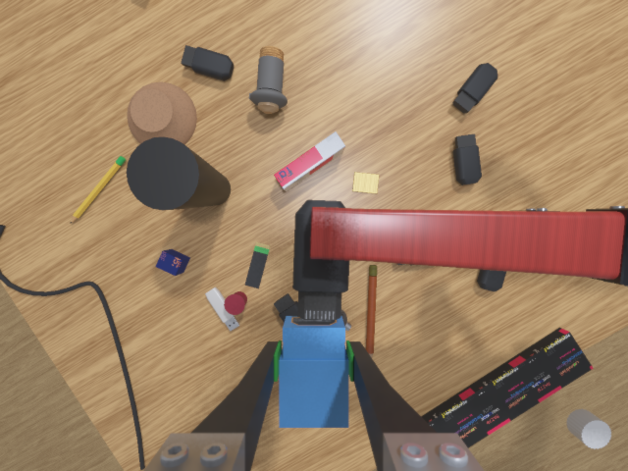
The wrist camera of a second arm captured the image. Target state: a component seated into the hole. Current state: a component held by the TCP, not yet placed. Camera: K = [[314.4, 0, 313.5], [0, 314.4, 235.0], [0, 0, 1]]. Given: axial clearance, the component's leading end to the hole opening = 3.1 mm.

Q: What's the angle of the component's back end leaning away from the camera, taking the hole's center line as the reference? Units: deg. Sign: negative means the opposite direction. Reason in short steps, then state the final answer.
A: If it were straight, the component would be seen about 73° from end-on
It's seen about 72° from end-on
Its back end leans 73 - 72 = 1° toward the camera, so its tip points away from the camera
=> -1
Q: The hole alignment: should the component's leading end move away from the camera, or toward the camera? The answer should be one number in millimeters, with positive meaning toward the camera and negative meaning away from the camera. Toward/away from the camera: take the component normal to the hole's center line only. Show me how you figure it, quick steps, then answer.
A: Tip at (319, 316), hole at (314, 321)
Gap along the axis ≈ 3.1 mm
Pushed straight in, it lands at (319, 323)
Its miss has a component of 2.4 px toward the camera
Scale that way ≈ 0.73 px/mm
Offset = 2.4 / 0.73 = 3.3 mm
=> -3.3
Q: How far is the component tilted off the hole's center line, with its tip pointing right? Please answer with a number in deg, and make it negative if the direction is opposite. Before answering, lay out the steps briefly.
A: Tip at (319, 316)
50 mm back along its center line: (323, 202)
If it were straight, that would be at (319, 202)
The difference has a component of 4.5 px right
At about 2.32 px/mm, that's 4.5 / 2.32 = 1.9 mm
Its back end leans asin(1.9 / 50) = 2° that way, so its tip points left
=> -2
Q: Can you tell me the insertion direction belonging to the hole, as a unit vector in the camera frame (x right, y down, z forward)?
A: [0.00, 1.00, 0.05]
